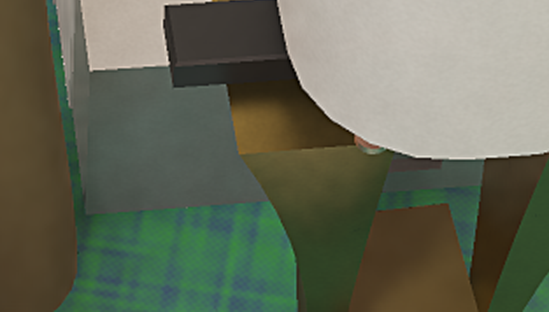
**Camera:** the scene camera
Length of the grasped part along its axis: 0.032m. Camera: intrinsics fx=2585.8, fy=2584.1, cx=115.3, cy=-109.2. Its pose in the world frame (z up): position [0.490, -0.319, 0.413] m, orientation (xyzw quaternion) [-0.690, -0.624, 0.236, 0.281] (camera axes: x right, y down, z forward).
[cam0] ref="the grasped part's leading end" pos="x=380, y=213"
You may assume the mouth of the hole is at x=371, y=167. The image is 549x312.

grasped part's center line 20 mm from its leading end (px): x=405, y=310
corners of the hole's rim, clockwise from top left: x=301, y=166, x=443, y=155, x=441, y=168, x=299, y=179
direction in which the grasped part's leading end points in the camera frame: [-0.15, -0.76, 0.64]
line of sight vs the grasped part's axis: 59 degrees
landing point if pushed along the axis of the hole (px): x=371, y=168
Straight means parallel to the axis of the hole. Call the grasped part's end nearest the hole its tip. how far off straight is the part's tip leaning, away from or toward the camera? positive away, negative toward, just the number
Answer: -3°
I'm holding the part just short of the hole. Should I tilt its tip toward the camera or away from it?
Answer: Away from the camera.
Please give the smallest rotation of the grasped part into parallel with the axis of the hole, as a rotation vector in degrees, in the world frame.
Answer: [0, -3, -2]
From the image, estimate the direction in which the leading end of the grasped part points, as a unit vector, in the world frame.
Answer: [-1.00, -0.04, 0.05]
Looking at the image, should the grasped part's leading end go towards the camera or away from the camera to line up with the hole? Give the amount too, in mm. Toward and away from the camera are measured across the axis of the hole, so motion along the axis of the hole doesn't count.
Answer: 0 mm
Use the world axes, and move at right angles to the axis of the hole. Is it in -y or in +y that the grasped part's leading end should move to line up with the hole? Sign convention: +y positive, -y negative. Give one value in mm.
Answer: 0
